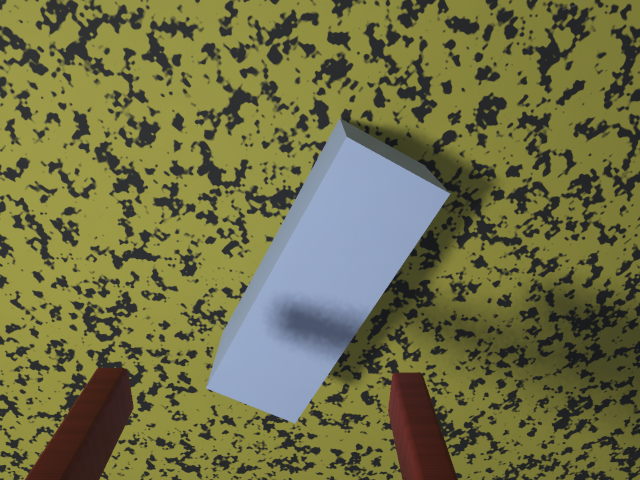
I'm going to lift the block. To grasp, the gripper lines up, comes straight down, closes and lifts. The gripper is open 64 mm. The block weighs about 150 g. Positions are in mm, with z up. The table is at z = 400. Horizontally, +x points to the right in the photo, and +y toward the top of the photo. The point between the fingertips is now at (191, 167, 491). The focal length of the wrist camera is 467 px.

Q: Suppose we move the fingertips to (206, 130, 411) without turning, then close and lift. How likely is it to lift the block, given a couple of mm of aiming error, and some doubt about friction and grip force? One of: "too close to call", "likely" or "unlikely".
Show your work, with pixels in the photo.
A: Open fingertips: (243, 329) and (389, 331)
Their height above the table: 11 mm
Way in: a finger hits the block at (216, 368).
Answer: unlikely
